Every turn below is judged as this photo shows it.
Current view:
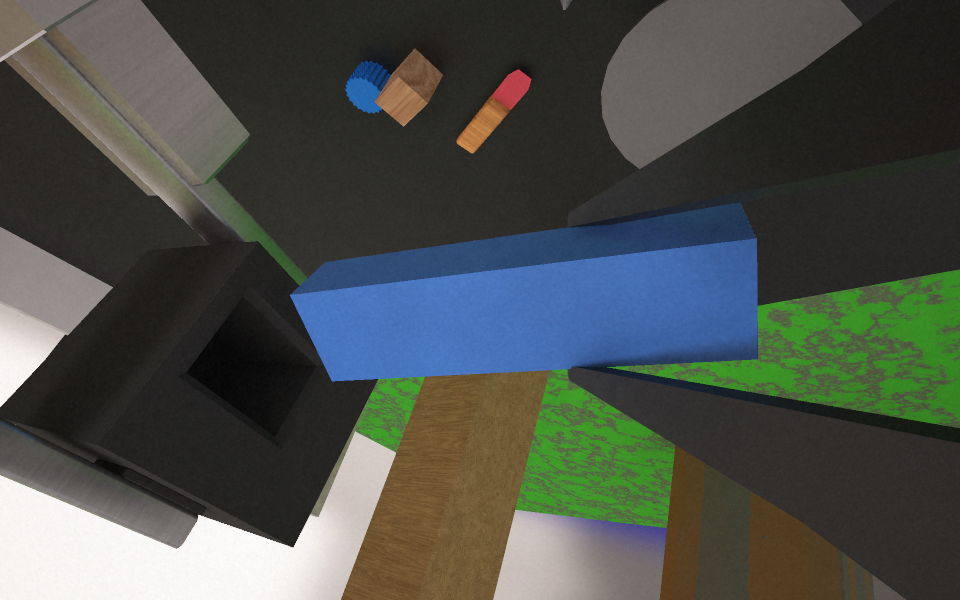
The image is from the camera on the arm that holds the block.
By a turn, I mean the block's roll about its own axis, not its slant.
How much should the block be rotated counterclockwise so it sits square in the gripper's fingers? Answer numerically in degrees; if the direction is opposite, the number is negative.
-31

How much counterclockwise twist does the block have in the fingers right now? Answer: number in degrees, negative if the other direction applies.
31
